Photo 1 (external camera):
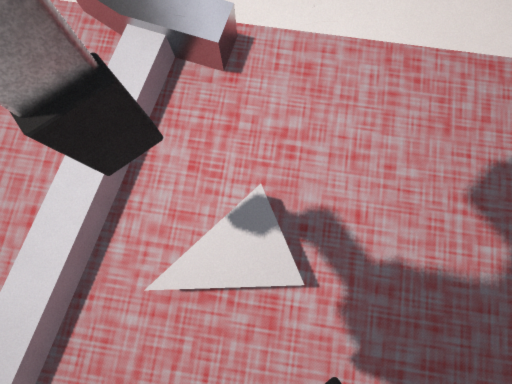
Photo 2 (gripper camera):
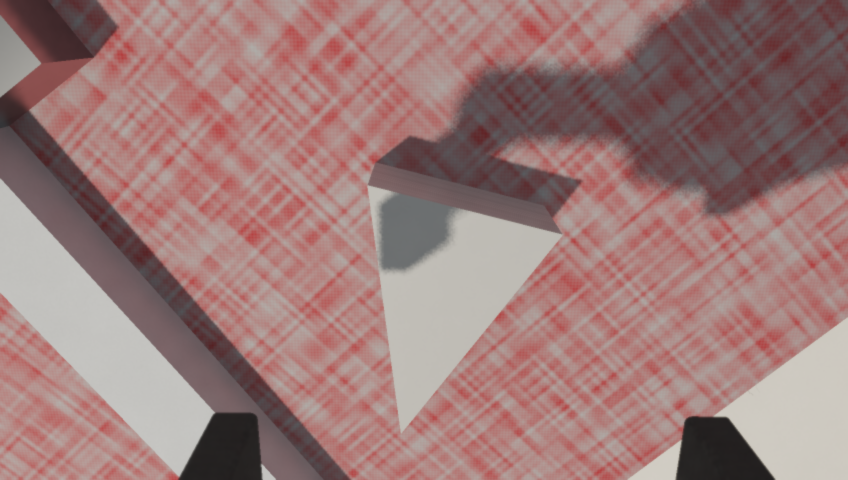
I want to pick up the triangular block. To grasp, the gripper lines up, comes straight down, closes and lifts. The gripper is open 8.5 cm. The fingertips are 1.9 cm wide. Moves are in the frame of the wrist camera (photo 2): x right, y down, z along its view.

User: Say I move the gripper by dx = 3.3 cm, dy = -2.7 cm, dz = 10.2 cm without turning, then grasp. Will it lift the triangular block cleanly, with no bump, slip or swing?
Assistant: No

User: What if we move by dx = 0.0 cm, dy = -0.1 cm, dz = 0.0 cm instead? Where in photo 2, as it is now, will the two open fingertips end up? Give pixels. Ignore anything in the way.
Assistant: (261, 450) and (677, 453)
